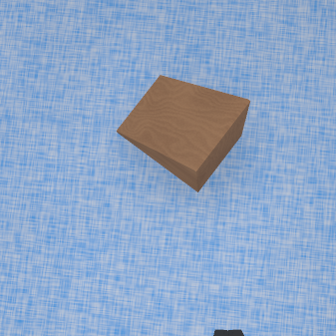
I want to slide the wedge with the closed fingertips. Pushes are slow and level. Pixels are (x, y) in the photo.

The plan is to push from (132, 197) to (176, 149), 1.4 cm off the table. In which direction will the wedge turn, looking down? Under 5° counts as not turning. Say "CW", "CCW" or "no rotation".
no rotation
